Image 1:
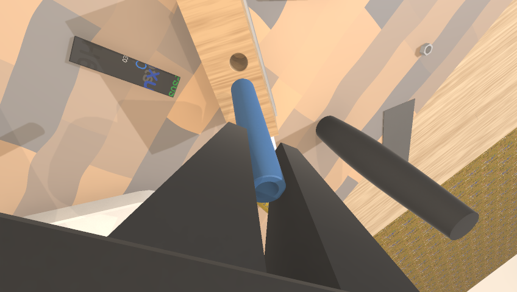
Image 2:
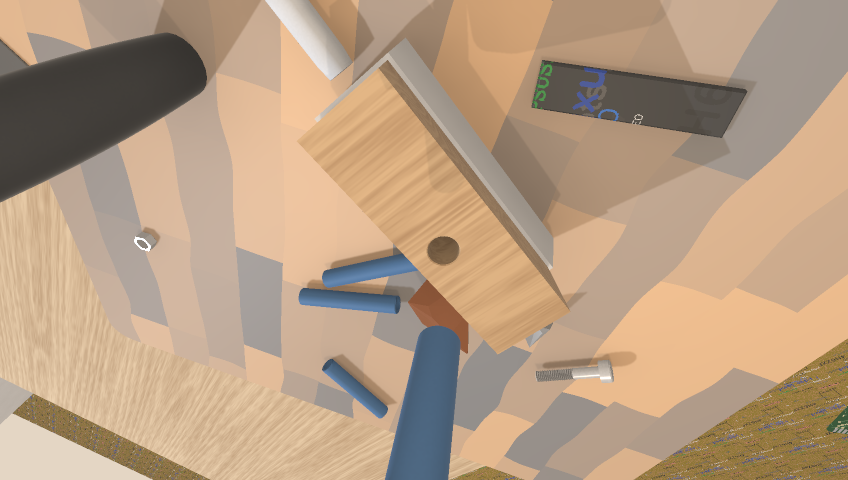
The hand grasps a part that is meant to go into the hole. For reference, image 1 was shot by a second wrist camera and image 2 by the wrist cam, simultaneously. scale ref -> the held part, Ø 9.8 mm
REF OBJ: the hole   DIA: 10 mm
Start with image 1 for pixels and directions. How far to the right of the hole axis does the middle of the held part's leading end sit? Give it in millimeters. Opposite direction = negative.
2.9
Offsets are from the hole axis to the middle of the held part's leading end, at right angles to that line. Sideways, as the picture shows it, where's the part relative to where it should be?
Too far right
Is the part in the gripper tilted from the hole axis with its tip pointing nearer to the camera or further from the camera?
nearer
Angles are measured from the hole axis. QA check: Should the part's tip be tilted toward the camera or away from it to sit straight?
The tip should be tilted 3° away from the camera.
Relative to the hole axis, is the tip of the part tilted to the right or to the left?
left
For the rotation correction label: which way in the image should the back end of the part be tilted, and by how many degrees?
Left, 7°
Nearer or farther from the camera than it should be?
nearer
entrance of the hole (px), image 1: (238,62)
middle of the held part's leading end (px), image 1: (242,89)
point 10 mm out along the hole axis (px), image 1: (237,68)
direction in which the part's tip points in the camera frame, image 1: [-0.17, -0.61, 0.78]
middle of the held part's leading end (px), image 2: (438,343)
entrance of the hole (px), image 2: (443,251)
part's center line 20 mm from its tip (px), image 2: (427,414)
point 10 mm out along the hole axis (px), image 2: (445,267)
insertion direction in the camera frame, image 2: [-0.01, -0.46, 0.89]
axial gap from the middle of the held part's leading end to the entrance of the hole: 40.9 mm
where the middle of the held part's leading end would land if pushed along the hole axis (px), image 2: (435,255)
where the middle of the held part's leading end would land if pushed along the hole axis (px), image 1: (244,61)
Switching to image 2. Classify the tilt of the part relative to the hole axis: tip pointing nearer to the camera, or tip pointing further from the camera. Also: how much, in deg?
1° further
